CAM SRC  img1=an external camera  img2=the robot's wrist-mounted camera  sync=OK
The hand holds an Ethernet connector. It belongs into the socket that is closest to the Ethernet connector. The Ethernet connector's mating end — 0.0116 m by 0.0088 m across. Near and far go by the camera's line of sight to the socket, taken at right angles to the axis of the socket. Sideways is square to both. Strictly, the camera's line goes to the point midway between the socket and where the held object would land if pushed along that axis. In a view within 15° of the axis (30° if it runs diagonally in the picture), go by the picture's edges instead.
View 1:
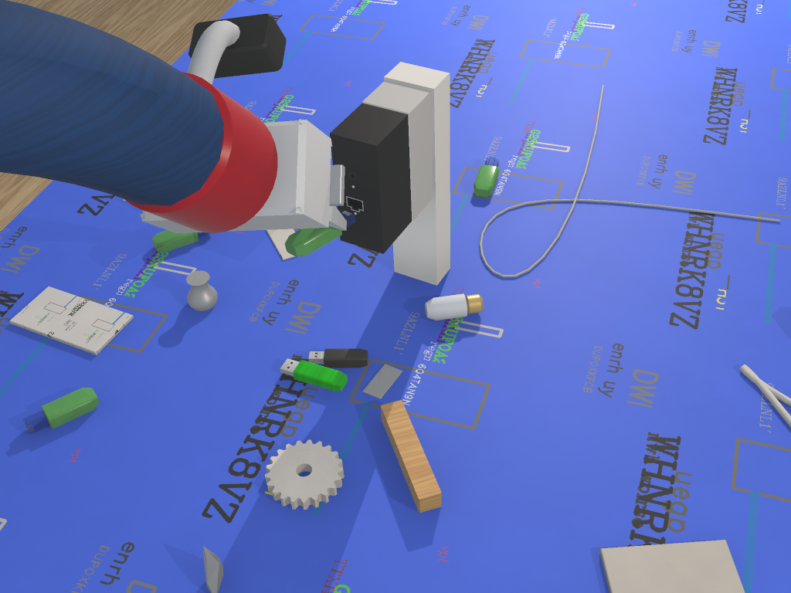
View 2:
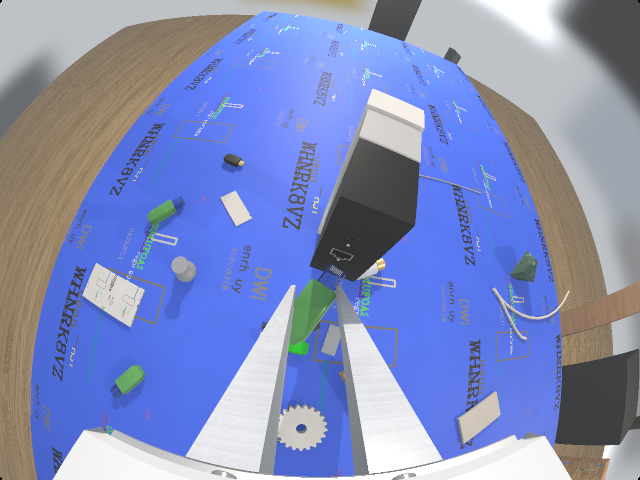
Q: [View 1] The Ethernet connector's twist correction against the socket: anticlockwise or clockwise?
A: The twist correction is clockwise.
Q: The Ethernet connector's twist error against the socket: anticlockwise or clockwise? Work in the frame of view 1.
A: The twist error is anticlockwise.
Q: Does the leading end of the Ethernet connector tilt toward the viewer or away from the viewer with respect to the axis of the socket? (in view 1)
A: Toward
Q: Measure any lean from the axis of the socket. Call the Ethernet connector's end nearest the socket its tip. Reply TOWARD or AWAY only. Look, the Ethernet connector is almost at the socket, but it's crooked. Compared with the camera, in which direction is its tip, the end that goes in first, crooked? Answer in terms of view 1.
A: TOWARD
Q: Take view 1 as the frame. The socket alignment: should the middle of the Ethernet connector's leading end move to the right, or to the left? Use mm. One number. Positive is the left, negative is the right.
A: 3.4
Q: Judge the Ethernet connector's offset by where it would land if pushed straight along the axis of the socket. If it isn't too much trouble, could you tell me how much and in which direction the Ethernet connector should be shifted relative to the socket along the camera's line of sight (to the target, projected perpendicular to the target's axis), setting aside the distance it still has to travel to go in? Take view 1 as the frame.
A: 2.8 mm toward the camera
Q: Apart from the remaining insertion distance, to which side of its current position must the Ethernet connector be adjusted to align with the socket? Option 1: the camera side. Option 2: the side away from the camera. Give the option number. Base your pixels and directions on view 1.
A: 1
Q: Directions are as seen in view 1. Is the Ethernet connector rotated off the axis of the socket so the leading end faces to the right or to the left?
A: Right
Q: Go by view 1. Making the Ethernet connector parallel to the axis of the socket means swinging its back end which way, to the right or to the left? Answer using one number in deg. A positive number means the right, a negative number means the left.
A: 14.5
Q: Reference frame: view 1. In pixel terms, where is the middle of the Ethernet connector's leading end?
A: x=349, y=215
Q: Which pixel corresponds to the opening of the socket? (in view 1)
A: x=354, y=203
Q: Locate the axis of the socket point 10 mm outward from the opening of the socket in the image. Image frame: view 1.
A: x=347, y=211
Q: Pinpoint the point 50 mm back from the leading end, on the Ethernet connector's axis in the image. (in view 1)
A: x=294, y=247
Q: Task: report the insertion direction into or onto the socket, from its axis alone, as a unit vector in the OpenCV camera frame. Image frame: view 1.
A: [0.48, -0.60, 0.64]
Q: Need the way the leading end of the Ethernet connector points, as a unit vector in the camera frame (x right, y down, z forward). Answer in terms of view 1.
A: [0.73, -0.48, 0.49]
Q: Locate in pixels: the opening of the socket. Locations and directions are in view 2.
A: x=341, y=254
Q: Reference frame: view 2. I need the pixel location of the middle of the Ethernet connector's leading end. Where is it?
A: x=337, y=270
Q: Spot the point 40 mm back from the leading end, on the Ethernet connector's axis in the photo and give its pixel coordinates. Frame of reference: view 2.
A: x=299, y=321
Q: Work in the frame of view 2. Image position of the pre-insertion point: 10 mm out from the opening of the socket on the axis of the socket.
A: x=337, y=268
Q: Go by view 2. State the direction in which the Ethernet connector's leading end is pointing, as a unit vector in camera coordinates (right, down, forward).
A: [0.57, -0.69, 0.44]
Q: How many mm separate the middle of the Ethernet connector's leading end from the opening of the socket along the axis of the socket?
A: 9.1 mm
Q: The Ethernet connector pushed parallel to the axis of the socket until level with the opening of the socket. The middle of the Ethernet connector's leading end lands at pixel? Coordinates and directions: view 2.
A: x=341, y=257
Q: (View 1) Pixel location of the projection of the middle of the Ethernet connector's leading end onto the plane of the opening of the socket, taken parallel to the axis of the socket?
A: x=356, y=208
